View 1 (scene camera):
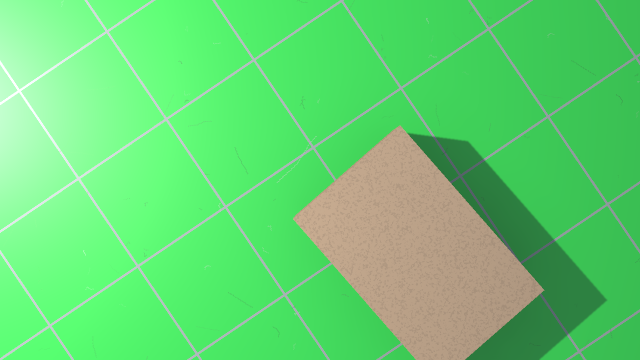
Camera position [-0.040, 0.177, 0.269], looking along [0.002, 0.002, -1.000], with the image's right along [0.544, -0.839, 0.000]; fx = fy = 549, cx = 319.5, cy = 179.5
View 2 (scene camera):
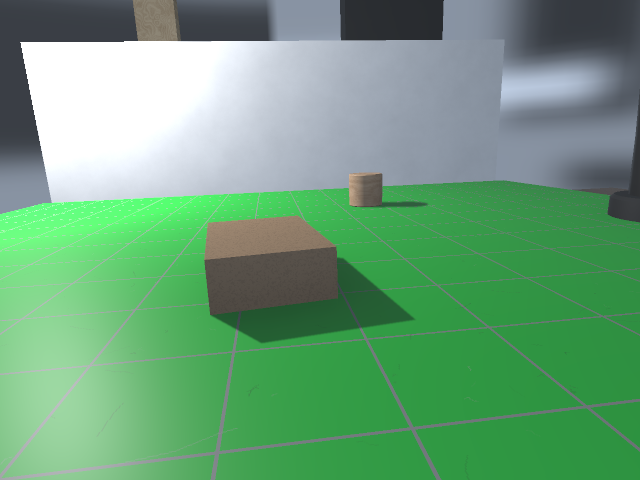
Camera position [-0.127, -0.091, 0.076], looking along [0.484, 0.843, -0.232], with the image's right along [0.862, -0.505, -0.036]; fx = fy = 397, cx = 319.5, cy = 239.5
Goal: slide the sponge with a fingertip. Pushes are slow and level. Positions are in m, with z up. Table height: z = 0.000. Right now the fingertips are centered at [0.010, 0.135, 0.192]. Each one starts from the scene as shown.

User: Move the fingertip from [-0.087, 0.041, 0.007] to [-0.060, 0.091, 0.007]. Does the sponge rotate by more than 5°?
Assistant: No

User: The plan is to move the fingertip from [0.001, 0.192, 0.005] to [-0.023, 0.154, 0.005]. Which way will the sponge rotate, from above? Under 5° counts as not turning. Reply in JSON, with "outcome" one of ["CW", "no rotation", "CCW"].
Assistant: {"outcome": "no rotation"}
